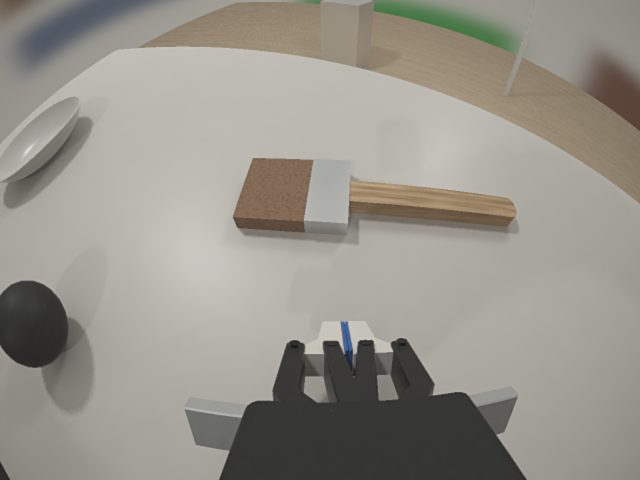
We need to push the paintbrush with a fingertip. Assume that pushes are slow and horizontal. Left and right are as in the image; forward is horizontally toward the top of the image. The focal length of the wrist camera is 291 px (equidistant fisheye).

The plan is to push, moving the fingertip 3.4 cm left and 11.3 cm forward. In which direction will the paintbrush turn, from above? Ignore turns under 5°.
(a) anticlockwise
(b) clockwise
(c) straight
b

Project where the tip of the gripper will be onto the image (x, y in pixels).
(289, 170)

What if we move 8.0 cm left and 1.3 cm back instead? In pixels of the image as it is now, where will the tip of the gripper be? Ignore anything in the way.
(191, 349)
